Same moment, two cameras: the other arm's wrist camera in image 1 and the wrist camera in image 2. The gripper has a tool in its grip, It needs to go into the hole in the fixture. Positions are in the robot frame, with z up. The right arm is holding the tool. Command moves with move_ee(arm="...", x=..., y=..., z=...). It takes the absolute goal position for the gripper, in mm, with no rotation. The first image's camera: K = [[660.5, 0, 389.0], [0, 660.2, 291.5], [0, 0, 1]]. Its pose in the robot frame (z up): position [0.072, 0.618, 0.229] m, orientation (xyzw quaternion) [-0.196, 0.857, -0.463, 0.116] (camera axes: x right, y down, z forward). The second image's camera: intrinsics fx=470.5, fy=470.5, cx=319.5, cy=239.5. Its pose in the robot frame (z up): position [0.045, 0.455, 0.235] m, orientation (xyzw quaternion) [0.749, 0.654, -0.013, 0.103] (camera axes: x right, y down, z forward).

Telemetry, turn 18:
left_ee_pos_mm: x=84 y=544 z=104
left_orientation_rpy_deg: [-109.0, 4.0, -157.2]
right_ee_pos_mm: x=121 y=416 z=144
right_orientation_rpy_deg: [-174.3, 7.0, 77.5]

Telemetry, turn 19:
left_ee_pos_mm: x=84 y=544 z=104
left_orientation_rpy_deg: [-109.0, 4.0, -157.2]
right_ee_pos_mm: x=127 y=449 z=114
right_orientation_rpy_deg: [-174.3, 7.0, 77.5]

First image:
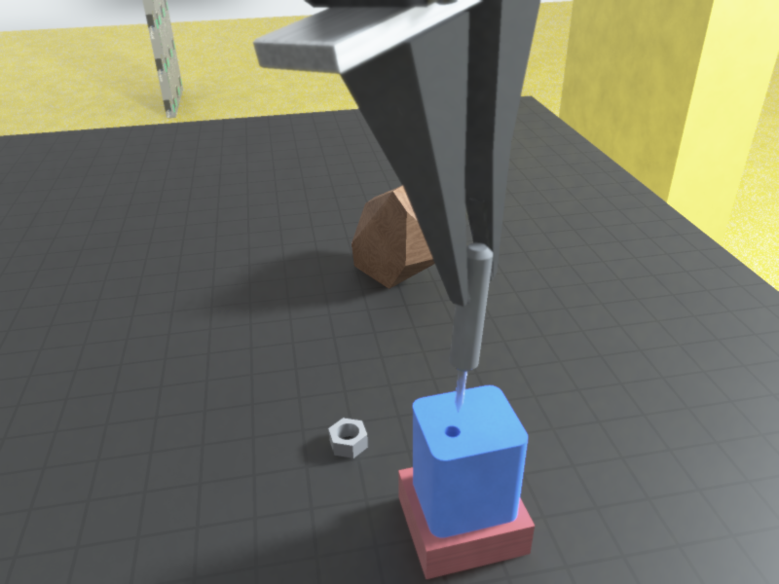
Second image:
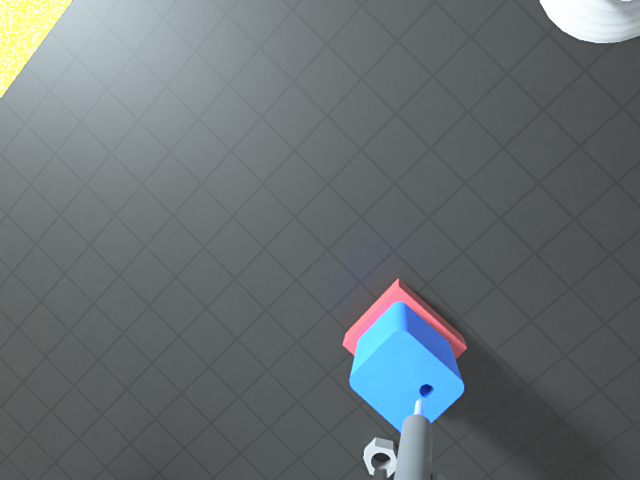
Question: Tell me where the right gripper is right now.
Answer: x=127 y=449 z=114
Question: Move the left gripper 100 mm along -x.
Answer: move_ee(arm="left", x=-16, y=544, z=104)
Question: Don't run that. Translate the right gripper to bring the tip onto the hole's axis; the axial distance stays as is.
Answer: move_ee(arm="right", x=128, y=452, z=114)
